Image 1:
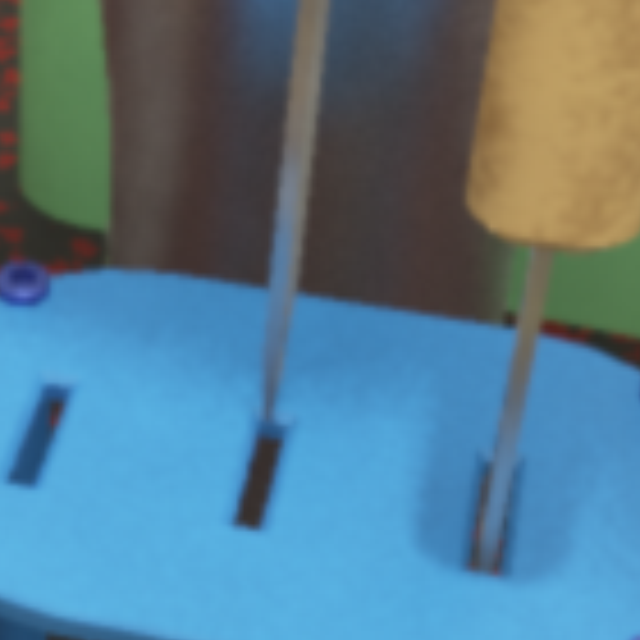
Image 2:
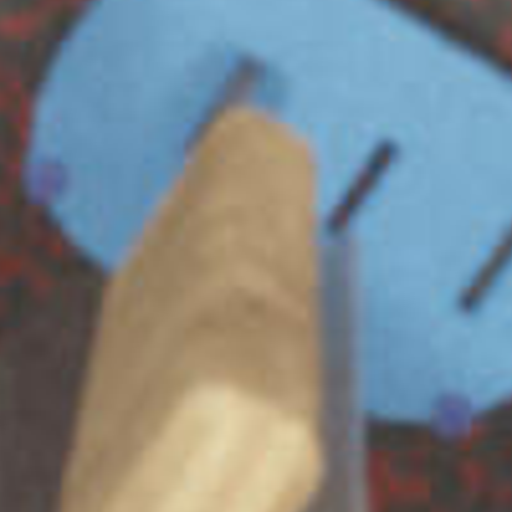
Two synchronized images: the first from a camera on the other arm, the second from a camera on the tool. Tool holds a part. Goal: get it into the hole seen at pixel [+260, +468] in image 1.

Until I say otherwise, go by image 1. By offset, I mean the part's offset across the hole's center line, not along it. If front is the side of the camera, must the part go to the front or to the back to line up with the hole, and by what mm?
To the front, 6.5 mm.

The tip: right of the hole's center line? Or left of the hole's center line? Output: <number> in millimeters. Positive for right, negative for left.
0.3

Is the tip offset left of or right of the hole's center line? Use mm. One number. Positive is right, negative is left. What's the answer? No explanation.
0.3

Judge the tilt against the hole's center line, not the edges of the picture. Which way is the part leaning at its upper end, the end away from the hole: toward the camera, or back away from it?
Back away from it

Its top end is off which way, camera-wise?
Away from the camera.

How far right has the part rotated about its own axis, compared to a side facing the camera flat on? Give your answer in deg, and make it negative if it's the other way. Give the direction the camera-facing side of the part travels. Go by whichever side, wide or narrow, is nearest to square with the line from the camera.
-4

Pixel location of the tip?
[271, 405]

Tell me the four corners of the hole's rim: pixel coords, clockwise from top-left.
[259, 413], [288, 419], [261, 525], [231, 519]

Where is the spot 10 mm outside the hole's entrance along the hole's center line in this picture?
[271, 358]

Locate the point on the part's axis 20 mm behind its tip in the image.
[296, 175]

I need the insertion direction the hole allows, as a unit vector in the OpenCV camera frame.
[0.03, 0.80, 0.60]

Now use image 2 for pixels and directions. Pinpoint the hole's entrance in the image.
[360, 191]

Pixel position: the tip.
[329, 245]

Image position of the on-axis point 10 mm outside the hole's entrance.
[362, 229]

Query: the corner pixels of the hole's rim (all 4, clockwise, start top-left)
[383, 140], [400, 151], [338, 242], [321, 231]

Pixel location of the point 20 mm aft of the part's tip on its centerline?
[327, 334]

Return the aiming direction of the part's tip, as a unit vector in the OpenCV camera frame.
[0.02, -0.35, 0.94]

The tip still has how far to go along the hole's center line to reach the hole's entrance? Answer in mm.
0.4 mm

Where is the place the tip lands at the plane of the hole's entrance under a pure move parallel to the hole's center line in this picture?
[329, 244]

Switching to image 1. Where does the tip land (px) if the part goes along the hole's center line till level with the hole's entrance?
[270, 409]

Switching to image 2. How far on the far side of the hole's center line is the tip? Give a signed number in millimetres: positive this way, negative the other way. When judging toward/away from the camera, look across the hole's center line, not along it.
5.5

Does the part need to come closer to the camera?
Yes.

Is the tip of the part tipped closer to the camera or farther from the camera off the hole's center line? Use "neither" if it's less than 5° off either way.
neither
